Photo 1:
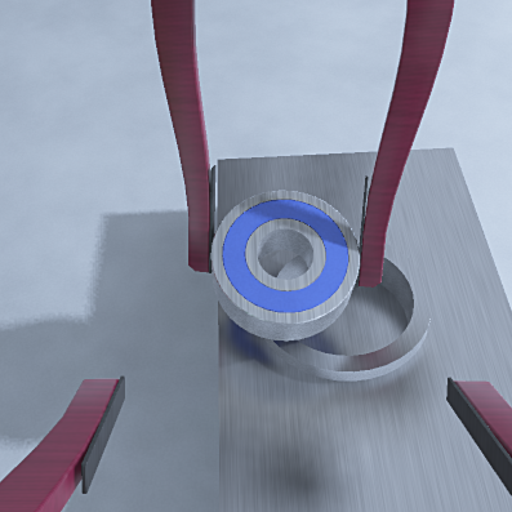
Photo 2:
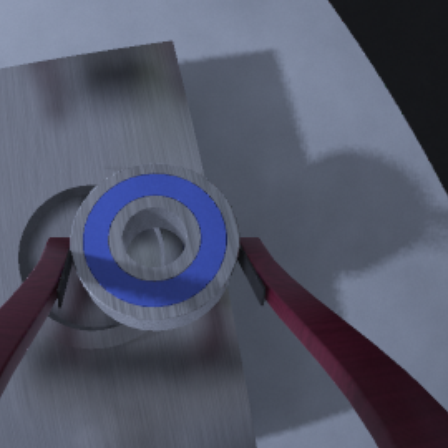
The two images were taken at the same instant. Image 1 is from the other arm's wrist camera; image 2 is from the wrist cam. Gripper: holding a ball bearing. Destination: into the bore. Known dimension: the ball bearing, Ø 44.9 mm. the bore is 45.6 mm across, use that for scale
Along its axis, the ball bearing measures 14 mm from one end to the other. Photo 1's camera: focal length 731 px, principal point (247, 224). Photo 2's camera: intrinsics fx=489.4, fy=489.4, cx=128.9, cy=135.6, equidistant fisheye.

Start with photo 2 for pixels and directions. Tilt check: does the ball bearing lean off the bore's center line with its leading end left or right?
right
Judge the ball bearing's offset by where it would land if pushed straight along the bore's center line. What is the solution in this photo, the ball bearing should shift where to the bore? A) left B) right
A
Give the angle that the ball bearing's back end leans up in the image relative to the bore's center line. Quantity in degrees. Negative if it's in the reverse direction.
15
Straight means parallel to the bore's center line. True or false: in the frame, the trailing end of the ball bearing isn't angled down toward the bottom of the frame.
True
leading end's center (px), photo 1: (282, 273)
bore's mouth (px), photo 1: (342, 296)
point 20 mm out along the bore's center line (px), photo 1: (346, 255)
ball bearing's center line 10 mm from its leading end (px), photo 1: (284, 260)
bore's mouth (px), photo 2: (91, 257)
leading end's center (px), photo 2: (156, 254)
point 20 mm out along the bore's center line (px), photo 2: (85, 252)
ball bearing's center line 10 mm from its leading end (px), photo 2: (155, 242)
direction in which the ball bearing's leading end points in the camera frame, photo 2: [0.08, 0.55, 0.83]
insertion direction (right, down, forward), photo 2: [-0.01, 0.31, 0.95]
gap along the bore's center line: 9.1 mm
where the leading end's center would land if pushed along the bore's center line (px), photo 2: (154, 256)
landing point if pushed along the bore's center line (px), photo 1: (282, 291)
